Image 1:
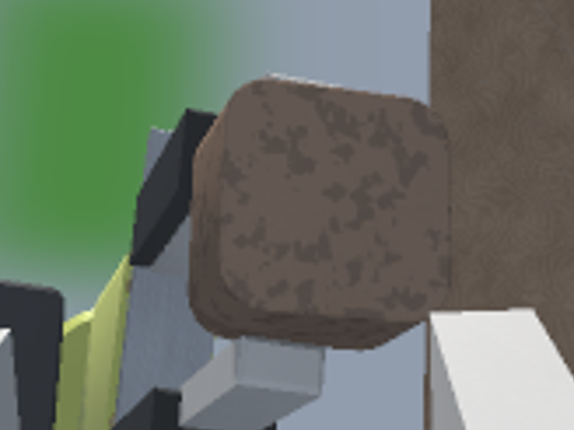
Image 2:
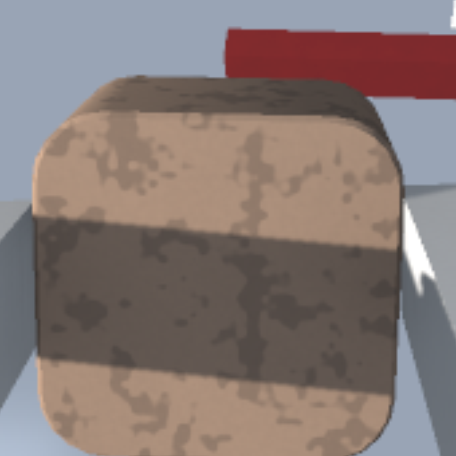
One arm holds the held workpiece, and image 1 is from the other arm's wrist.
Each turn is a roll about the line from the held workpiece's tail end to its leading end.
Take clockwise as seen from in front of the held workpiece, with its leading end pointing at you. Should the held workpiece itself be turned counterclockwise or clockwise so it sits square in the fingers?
Clockwise

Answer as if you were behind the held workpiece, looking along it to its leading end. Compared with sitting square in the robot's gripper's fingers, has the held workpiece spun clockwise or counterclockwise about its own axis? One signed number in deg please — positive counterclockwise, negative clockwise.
-4

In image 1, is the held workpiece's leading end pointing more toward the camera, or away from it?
Toward

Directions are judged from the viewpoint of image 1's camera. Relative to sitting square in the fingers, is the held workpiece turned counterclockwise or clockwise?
Counterclockwise

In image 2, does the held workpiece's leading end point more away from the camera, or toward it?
Away
